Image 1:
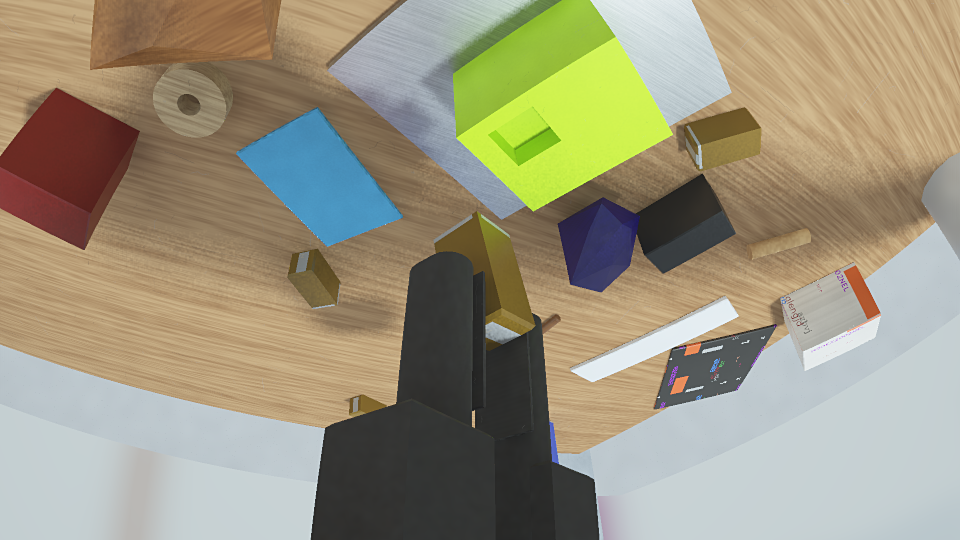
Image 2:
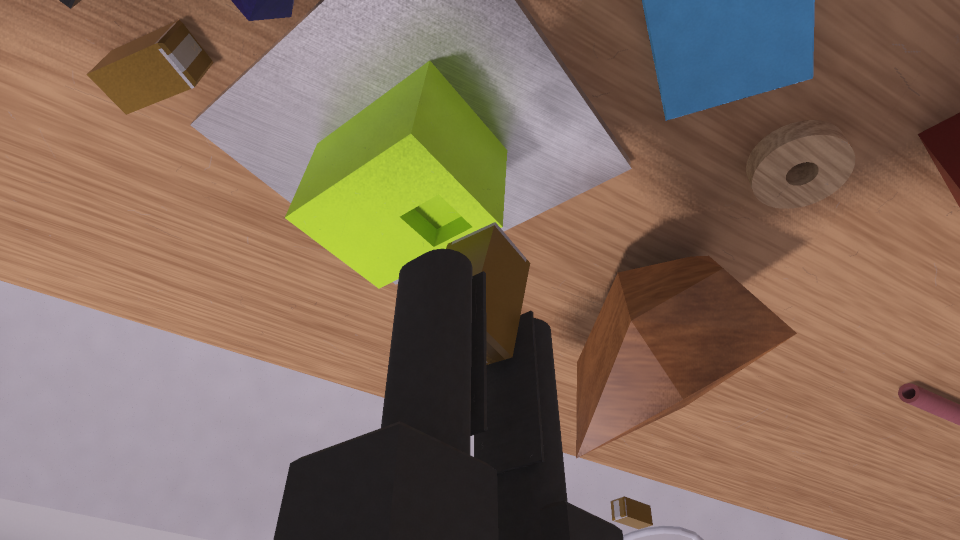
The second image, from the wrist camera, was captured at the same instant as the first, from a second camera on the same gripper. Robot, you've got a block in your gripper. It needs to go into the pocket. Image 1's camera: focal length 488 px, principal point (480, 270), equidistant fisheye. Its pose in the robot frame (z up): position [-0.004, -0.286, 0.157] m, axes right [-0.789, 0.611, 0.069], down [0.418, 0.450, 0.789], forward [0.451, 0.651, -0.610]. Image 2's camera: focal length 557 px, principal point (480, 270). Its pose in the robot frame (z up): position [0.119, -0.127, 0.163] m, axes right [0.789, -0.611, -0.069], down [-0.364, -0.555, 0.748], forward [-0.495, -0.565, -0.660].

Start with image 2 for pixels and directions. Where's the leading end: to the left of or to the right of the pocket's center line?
Right

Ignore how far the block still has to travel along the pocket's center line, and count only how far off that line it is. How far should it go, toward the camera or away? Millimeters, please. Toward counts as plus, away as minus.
-16 mm

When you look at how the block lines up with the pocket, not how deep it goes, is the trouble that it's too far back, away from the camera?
No

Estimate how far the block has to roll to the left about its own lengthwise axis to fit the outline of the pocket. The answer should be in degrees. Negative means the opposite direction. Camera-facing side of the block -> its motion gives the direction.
0

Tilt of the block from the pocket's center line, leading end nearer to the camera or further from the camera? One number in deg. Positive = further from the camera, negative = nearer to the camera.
+3

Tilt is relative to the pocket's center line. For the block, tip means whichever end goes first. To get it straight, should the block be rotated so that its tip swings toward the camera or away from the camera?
Toward the camera

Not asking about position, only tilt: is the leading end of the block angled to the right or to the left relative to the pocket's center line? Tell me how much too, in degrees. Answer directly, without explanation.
Right, 8 deg

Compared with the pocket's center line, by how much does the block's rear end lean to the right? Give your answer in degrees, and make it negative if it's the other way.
-8
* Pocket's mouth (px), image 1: (525, 137)
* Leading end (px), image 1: (471, 234)
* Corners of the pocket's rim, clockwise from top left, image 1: (487, 134), (532, 106), (561, 140), (518, 166)
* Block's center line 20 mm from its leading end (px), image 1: (485, 295)
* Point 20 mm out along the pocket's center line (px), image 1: (535, 183)
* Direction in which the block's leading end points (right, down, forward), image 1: [-0.19, -0.81, 0.55]
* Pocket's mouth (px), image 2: (436, 222)
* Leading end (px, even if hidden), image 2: (489, 250)
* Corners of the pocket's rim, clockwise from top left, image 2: (399, 216), (438, 194), (472, 227), (433, 247)
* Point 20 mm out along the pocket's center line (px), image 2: (427, 272)
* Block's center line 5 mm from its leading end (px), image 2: (485, 264)
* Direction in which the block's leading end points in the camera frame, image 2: [0.19, -0.70, 0.69]
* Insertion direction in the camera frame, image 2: [0.07, -0.75, 0.66]
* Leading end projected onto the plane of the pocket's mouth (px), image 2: (494, 188)
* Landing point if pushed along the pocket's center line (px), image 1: (466, 176)
